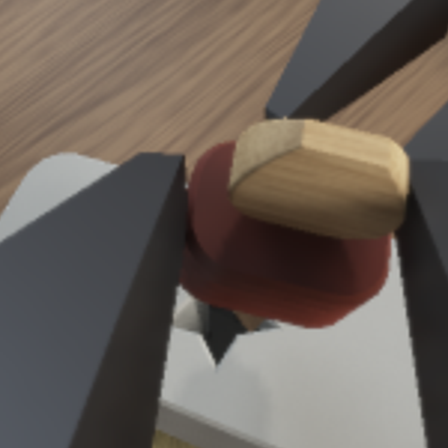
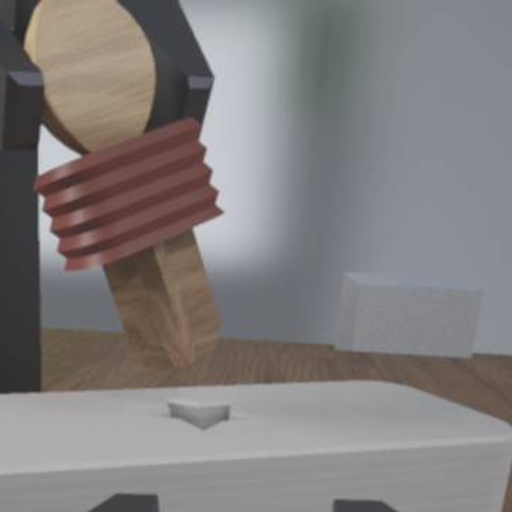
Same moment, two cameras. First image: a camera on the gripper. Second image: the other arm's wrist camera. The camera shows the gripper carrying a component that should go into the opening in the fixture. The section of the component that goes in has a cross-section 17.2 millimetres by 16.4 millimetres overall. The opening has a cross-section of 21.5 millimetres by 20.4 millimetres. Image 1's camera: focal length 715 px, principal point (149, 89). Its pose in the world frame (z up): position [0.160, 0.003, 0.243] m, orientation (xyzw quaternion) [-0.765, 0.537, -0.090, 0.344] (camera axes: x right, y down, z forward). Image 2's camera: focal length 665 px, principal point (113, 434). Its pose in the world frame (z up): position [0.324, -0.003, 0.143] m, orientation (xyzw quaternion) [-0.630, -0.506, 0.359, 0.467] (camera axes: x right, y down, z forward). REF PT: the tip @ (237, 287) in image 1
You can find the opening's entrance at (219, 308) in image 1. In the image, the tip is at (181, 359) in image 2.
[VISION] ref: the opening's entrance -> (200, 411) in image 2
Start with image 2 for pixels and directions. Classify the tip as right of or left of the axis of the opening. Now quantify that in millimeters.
4 mm left
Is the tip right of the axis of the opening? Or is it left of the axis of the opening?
left
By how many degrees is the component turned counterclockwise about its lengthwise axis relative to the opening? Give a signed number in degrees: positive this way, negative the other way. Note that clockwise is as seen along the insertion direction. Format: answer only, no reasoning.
11
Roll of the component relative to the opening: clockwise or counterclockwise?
counterclockwise
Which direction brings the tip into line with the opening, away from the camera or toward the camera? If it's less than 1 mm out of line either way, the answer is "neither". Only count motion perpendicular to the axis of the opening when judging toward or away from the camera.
away
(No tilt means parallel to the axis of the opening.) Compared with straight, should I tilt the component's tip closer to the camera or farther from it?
Closer to the camera.
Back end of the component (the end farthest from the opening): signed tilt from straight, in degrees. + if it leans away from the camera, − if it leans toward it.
-6°
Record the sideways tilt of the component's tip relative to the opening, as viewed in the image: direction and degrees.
Right, 20°
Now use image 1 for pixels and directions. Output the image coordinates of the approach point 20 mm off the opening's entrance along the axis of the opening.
(201, 263)
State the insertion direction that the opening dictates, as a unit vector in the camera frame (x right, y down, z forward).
[0.23, 0.62, 0.75]
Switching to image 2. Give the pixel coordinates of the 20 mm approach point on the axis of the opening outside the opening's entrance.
(206, 309)
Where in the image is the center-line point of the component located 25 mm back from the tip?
(139, 229)
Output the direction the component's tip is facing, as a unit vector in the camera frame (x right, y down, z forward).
[0.33, 0.88, 0.34]
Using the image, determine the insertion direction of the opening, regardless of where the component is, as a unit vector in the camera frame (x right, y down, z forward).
[-0.02, 0.95, 0.31]
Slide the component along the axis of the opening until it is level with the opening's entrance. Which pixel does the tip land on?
(178, 414)
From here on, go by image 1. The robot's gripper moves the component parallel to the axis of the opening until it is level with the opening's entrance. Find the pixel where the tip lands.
(245, 310)
